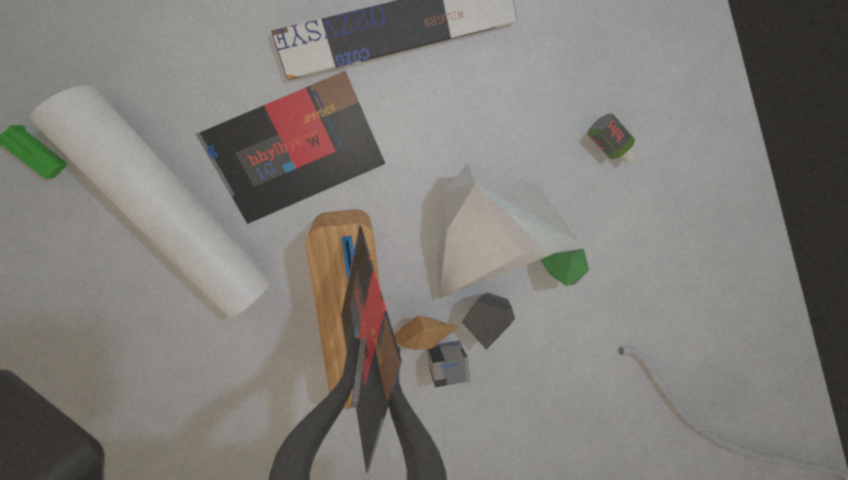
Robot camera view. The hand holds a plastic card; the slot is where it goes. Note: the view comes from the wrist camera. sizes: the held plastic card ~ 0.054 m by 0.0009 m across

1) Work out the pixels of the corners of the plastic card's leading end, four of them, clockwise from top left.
(358, 226), (360, 226), (343, 312), (341, 312)

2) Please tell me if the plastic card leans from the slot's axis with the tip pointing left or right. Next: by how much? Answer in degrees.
7° left

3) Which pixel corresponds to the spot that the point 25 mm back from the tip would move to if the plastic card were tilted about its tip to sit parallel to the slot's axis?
(350, 291)

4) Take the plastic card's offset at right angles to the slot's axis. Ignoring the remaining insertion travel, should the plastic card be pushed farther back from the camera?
Yes.

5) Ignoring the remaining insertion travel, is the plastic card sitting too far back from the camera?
No.

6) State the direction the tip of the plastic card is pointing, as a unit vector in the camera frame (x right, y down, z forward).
[-0.27, -0.50, 0.82]

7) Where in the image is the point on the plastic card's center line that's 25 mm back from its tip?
(357, 304)

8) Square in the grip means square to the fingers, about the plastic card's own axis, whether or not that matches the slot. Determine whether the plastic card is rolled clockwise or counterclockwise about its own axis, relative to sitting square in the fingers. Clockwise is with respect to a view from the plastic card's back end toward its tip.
clockwise

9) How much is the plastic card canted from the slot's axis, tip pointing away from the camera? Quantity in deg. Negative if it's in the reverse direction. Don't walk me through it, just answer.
-15

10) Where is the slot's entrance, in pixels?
(353, 291)

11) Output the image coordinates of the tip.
(350, 272)

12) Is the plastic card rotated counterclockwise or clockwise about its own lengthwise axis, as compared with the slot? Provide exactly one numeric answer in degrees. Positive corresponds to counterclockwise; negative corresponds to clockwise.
-16

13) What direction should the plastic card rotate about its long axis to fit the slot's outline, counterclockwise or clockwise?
counterclockwise

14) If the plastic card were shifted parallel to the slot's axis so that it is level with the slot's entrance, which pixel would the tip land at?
(350, 267)
